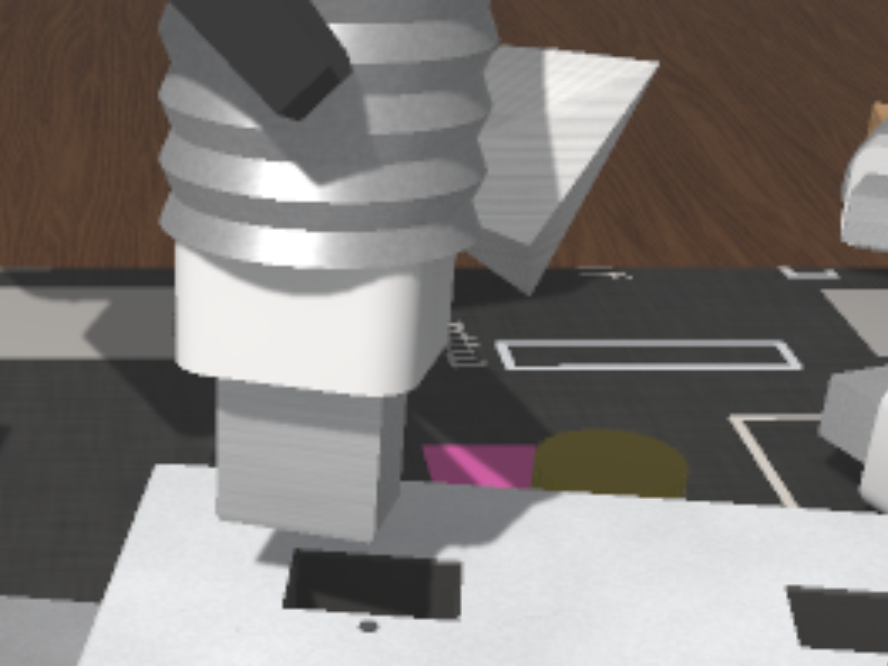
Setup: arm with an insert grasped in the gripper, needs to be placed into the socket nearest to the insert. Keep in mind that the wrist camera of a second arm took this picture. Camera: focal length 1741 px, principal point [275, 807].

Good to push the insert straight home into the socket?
No. Swing the insert's rear end 4° to the near side, pivoting on its tip. Roll it 10° counterclockwise, as seen from its rear end. Move the insert 7.5 mm right. Then guide it straight in.
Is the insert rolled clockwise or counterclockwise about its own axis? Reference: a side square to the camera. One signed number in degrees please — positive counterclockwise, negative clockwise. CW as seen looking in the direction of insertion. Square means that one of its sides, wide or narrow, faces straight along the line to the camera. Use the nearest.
-15
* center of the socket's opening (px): [374, 583]
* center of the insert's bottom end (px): [308, 511]
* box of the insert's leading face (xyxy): [220, 482, 394, 542]
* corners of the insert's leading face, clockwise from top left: [251, 482], [394, 503], [370, 542], [220, 520]
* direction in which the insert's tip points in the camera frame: [-0.03, 0.84, 0.54]
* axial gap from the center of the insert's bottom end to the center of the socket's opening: 8.3 mm
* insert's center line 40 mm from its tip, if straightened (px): [323, 127]
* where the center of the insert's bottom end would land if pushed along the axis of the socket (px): [306, 579]
